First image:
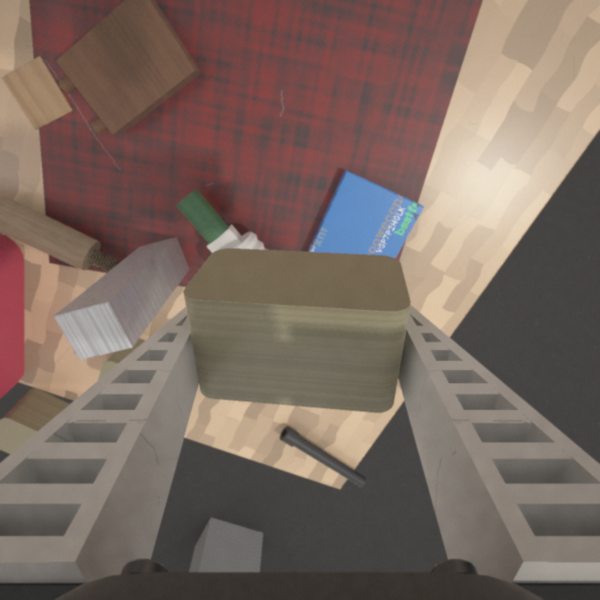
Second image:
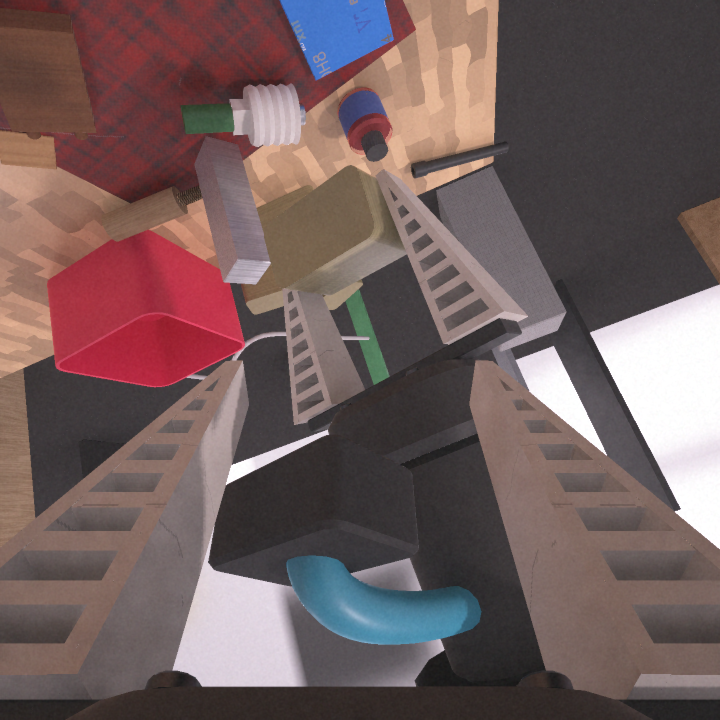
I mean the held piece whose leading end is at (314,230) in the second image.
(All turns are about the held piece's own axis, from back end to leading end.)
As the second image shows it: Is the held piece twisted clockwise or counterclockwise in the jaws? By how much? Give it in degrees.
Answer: 7 degrees clockwise
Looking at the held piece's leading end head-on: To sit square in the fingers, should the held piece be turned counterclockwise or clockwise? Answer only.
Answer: counterclockwise
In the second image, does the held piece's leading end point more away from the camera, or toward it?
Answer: toward
